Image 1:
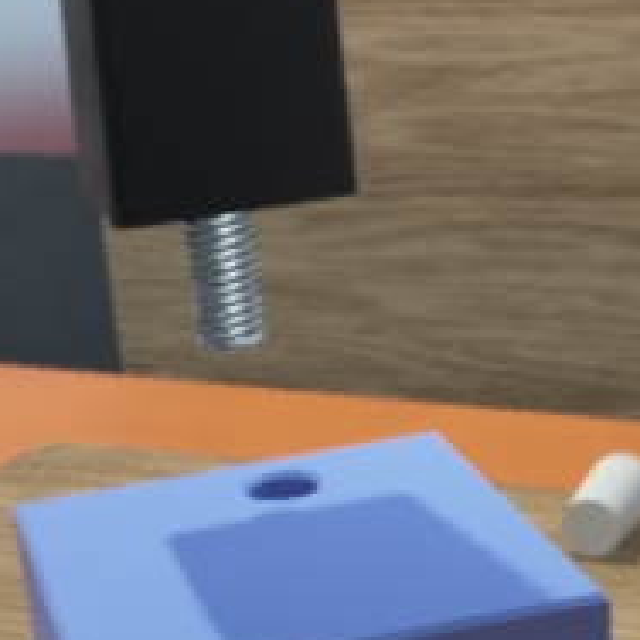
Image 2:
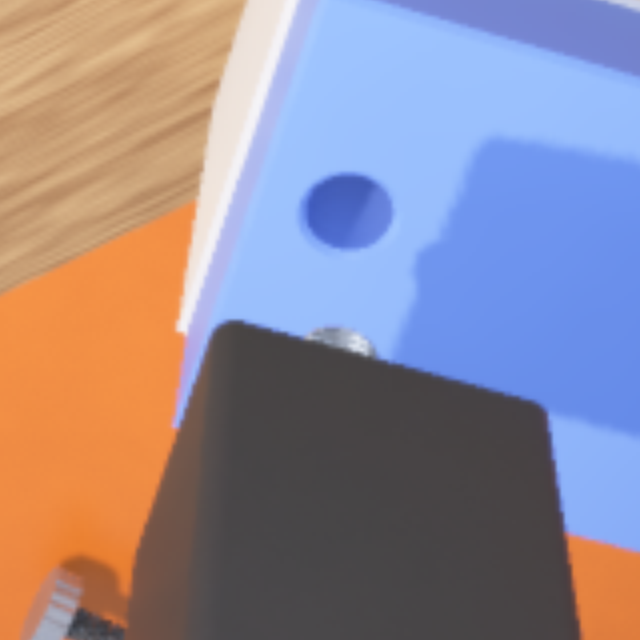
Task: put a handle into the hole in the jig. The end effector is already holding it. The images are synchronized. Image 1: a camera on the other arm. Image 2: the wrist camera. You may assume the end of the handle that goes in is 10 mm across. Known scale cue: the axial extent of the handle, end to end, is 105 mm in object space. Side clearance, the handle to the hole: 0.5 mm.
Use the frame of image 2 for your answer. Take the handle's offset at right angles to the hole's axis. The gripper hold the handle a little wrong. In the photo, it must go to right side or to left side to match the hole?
Right side
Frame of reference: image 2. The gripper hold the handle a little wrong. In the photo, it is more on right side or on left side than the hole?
Left side
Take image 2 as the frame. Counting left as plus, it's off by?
1.9 mm
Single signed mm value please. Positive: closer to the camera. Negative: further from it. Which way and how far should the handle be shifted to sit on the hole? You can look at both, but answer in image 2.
4.8
